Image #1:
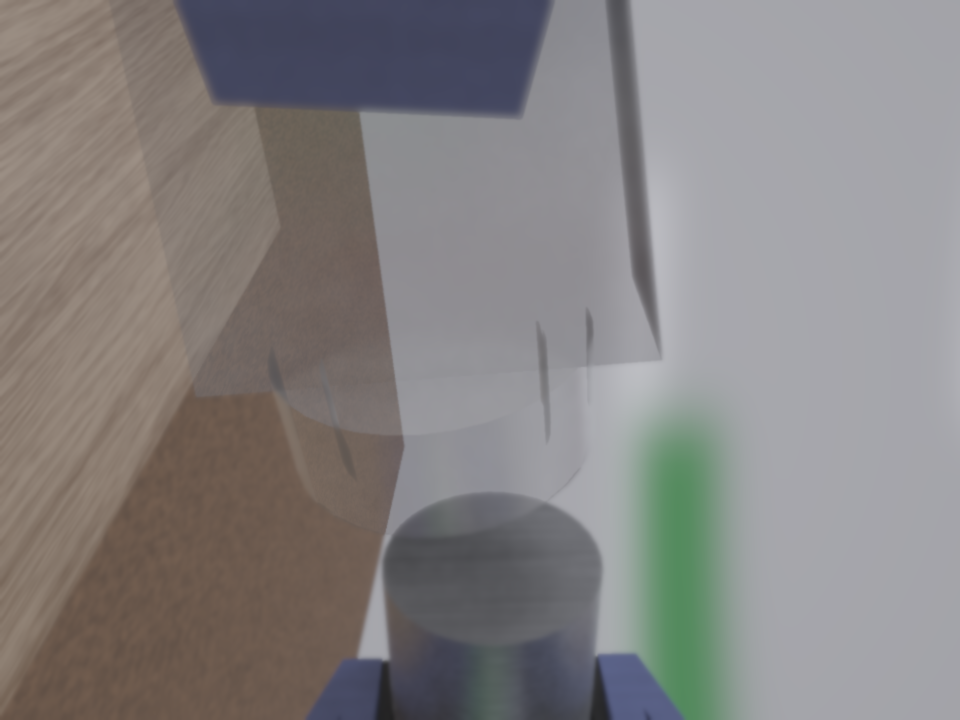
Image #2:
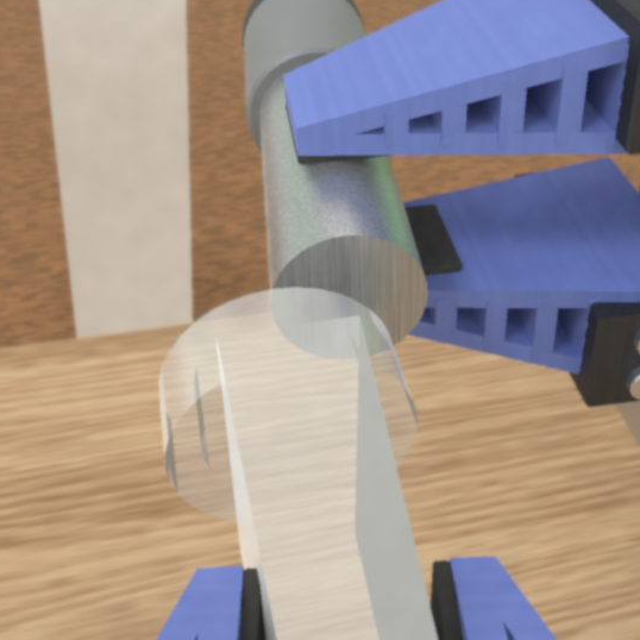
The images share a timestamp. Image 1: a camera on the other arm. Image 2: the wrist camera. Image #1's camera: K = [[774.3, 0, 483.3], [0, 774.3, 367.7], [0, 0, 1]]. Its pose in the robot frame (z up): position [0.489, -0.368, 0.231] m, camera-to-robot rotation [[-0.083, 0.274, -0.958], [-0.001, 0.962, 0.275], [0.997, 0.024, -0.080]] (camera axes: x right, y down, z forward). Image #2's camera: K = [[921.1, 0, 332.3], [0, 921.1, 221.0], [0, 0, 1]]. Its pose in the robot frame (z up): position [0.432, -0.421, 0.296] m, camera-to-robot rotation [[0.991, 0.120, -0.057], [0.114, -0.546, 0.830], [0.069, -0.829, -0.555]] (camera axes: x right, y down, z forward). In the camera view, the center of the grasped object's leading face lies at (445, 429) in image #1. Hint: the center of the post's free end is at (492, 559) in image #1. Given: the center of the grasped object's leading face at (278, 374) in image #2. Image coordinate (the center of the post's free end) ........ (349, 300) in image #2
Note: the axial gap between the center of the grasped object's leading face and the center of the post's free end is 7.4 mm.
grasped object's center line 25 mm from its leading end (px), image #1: (405, 168)
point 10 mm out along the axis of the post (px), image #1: (492, 463)
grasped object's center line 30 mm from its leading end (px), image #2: (330, 616)
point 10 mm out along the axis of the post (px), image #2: (359, 355)
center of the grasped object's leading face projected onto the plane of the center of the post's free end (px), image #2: (275, 332)
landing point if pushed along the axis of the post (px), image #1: (447, 494)
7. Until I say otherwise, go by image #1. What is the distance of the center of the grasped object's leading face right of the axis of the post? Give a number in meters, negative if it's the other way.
-0.0040
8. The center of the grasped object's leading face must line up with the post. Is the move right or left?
right
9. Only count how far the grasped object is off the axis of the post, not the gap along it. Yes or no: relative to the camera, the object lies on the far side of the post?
Yes
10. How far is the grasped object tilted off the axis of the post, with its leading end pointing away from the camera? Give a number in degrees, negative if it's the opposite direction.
6.3
